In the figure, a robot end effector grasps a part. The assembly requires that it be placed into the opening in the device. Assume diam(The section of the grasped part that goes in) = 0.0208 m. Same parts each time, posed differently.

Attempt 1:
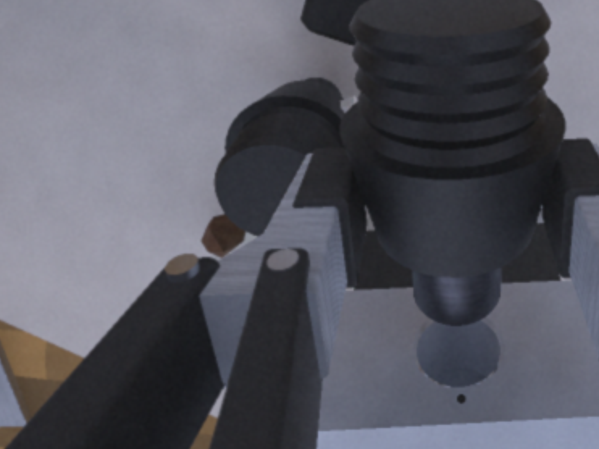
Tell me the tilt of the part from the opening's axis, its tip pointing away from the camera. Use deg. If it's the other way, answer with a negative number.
0
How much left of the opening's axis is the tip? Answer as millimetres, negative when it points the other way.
0.0
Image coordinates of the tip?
(457, 292)
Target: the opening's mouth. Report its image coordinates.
(458, 345)

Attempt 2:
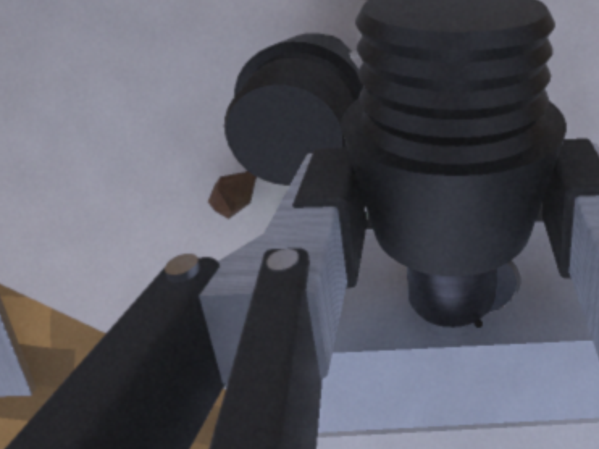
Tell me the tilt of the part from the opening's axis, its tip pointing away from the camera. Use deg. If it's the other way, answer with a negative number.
-1
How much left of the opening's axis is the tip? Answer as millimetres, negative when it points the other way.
5.5
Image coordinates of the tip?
(451, 294)
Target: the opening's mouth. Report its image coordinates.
(473, 277)

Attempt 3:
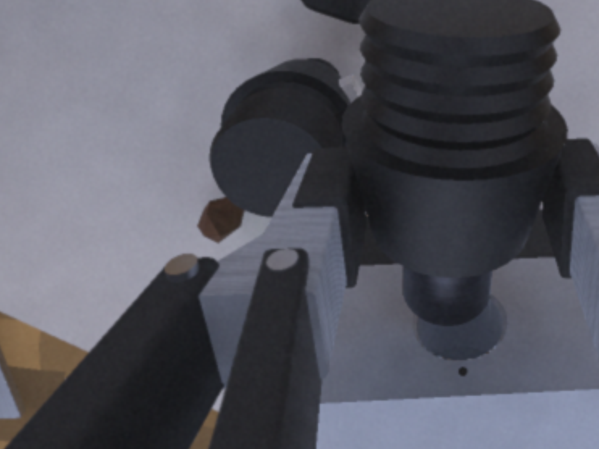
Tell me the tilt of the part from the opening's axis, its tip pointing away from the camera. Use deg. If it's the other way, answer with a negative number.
0
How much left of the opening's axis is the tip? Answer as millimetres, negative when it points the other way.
3.0
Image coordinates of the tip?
(446, 292)
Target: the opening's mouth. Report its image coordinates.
(459, 319)

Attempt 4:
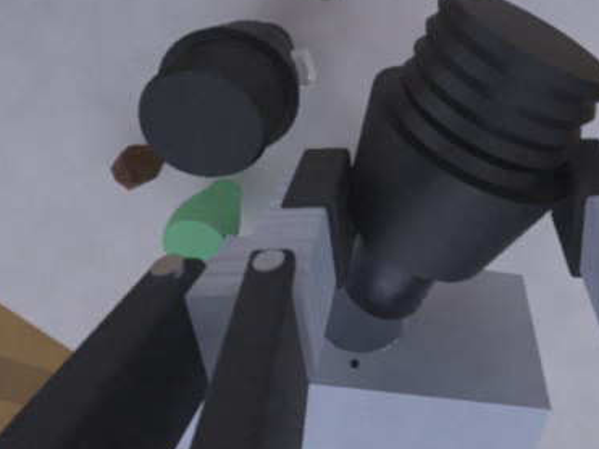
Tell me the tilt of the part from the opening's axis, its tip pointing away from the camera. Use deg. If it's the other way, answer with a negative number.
0
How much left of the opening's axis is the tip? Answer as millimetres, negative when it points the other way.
-3.0
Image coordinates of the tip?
(380, 284)
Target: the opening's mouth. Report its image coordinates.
(362, 312)

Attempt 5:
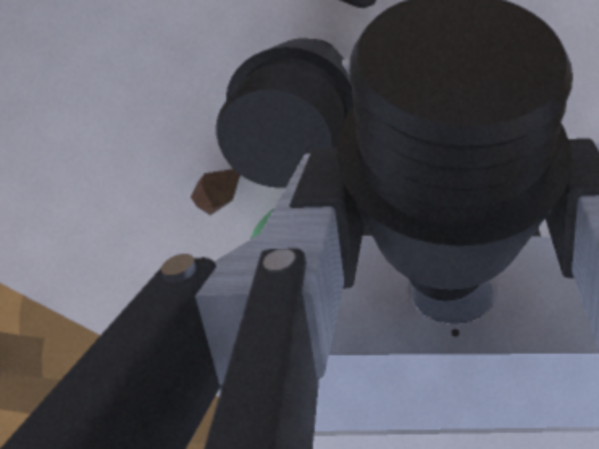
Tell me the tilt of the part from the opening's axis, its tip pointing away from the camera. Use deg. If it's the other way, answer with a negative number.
20
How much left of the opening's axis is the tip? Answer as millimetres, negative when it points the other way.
2.2
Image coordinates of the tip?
(445, 262)
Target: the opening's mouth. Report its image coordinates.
(452, 287)

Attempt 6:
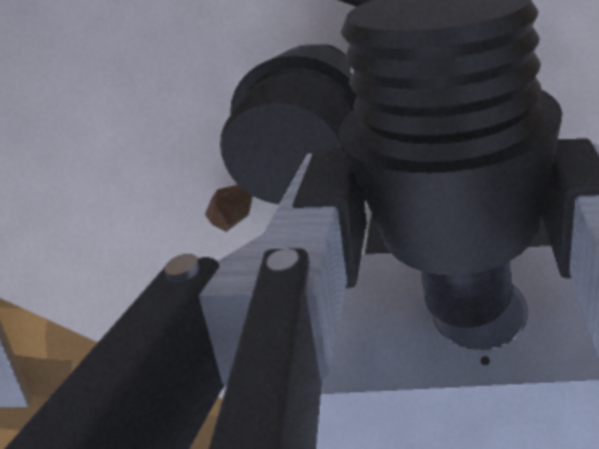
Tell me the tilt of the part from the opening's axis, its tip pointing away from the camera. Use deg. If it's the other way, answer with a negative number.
-3
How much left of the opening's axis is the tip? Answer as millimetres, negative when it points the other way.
2.5
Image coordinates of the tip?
(468, 295)
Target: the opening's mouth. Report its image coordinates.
(479, 308)
